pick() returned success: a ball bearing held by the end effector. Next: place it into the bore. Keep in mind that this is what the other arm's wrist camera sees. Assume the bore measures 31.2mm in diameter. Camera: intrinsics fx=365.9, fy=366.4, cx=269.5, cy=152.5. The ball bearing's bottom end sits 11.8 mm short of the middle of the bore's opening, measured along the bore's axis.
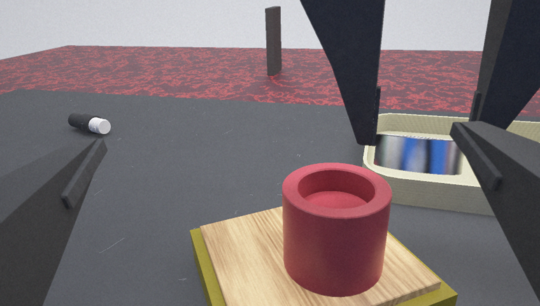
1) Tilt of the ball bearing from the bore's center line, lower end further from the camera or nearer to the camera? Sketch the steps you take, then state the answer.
If it were straight, the ball bearing would be seen about 64° from end-on
It's seen about 85° from end-on
Its back end leans 85 - 64 = 21° further from the camera, so its lower end points nearer to the camera
Answer: Nearer
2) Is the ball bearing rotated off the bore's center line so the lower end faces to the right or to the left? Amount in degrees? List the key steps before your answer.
Lower end at (415, 168)
10 mm back along its center line: (418, 141)
If it were straight, that would be at (419, 143)
The difference has a component of 0.2 px to the right
At about 2.94 px/mm, that's 0.2 / 2.94 = 0.1 mm
Its back end leans asin(0.1 / 10) = 1° that way, so its lower end points to the left
Answer: Left, 1 degree
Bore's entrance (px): (335, 186)
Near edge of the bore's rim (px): (330, 207)
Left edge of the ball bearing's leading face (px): (373, 163)
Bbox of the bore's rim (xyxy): [297, 168, 375, 207]
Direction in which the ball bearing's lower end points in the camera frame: [-0.08, 0.99, 0.09]
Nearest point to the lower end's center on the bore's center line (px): (337, 160)
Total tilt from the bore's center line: 21 degrees
